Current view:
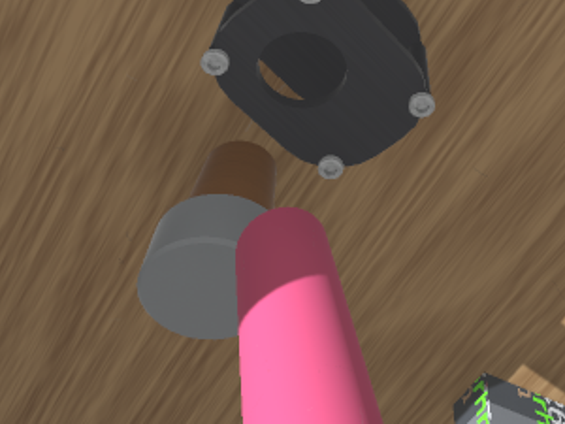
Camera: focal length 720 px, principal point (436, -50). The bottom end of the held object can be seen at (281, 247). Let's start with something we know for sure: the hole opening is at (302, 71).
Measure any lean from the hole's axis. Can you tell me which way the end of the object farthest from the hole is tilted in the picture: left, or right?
Right

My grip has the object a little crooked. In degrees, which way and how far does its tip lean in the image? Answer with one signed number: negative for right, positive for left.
9°

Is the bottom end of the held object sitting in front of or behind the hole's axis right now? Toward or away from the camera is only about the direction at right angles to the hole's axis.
behind

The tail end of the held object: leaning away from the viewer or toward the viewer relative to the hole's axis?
toward

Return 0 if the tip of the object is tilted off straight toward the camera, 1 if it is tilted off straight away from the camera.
1
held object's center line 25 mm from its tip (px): (293, 314)
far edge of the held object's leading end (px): (277, 285)
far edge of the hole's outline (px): (295, 107)
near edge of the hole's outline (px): (308, 32)
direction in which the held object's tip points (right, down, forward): [-0.29, -0.10, 0.95]
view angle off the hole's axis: 33 deg
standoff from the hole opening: 26.5 mm
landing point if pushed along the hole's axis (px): (295, 166)
